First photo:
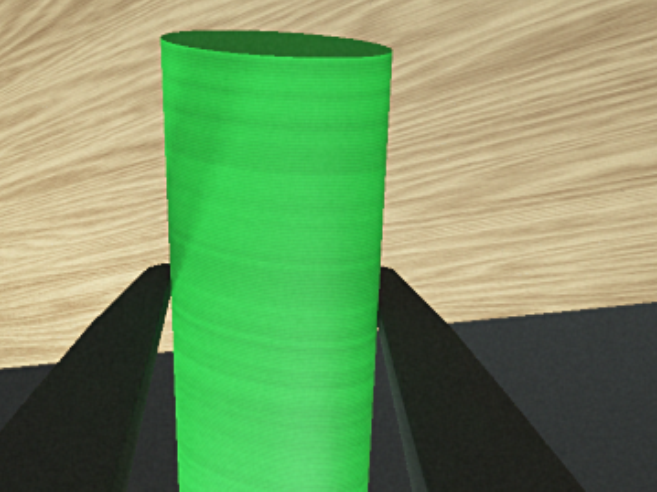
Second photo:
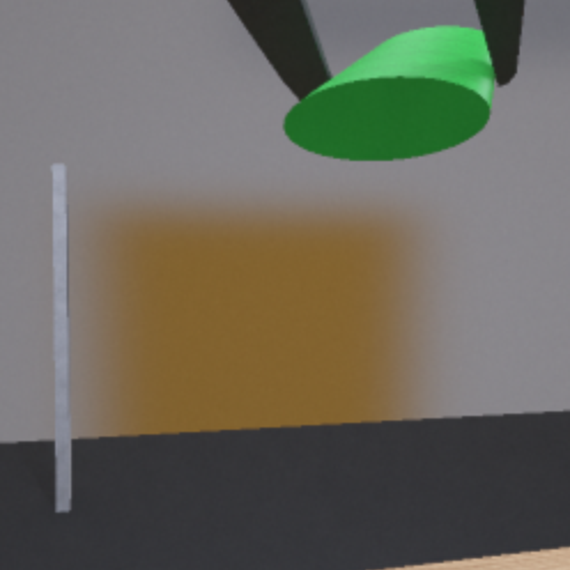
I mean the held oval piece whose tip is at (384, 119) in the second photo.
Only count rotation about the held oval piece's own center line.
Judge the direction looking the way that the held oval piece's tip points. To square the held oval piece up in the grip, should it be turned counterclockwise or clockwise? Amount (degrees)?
13° clockwise
